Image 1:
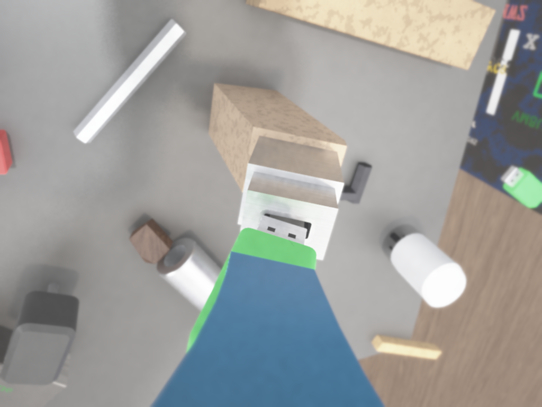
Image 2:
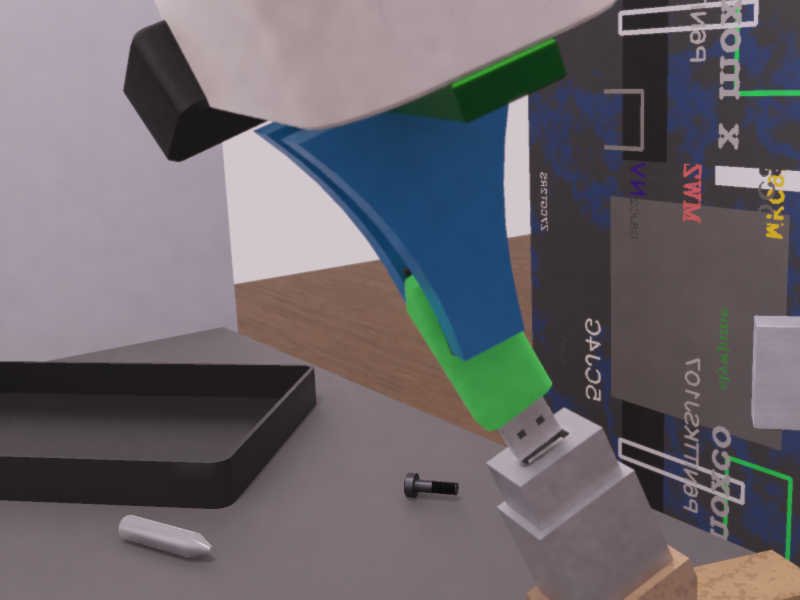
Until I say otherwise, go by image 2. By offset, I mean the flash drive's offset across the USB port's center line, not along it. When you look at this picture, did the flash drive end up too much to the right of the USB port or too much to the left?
left
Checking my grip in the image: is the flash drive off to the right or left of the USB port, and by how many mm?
Left, 0.8 mm
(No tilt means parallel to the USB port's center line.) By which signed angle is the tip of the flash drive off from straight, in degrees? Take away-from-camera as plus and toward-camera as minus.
+2°
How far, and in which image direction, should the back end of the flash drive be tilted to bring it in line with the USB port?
5° to the right
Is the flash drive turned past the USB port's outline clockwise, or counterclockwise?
clockwise
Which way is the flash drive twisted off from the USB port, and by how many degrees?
Clockwise, 4°
